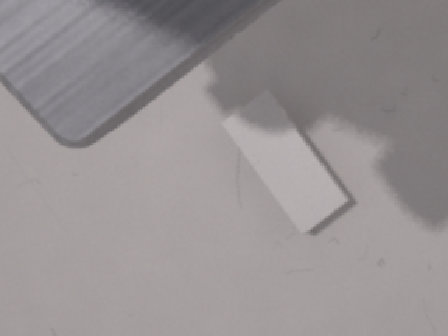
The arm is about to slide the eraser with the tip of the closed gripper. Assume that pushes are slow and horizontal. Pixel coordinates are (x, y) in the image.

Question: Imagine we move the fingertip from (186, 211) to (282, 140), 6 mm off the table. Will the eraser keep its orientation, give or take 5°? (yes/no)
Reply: no
